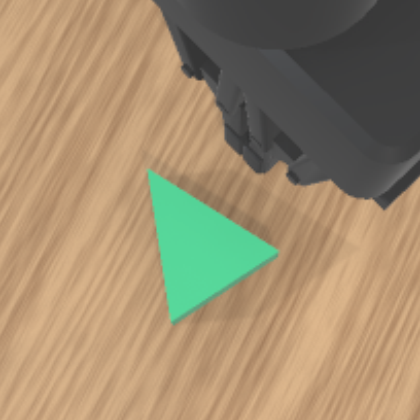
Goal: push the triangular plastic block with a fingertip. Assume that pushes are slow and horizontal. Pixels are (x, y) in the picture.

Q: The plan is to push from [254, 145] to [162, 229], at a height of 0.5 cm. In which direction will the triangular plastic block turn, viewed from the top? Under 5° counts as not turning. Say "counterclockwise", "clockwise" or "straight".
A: counterclockwise
